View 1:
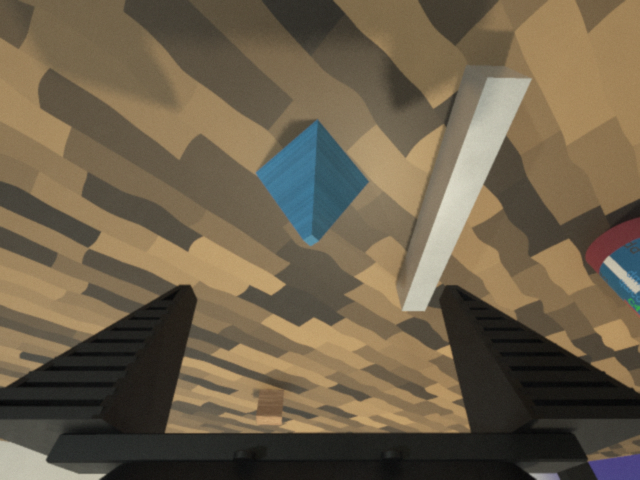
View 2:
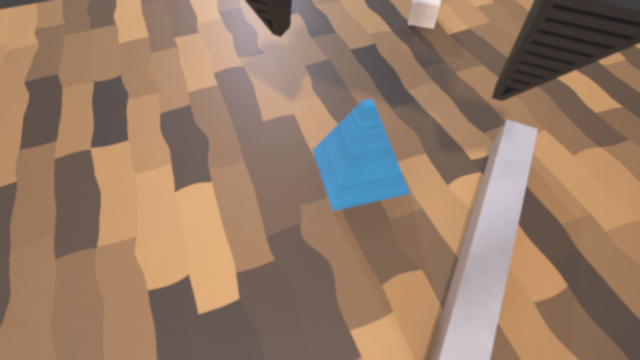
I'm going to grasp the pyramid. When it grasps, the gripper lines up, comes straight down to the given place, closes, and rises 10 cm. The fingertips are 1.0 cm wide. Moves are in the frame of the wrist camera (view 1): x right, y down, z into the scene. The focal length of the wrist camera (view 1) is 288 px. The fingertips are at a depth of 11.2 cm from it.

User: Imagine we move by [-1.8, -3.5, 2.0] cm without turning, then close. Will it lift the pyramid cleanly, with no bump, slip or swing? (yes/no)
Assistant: no

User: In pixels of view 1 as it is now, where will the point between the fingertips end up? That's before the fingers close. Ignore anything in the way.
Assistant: [279, 208]

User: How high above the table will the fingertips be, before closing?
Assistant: 4.7 cm

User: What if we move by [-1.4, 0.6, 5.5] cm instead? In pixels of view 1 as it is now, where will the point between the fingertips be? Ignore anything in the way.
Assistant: [295, 286]

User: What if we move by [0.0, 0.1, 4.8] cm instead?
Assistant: [319, 278]
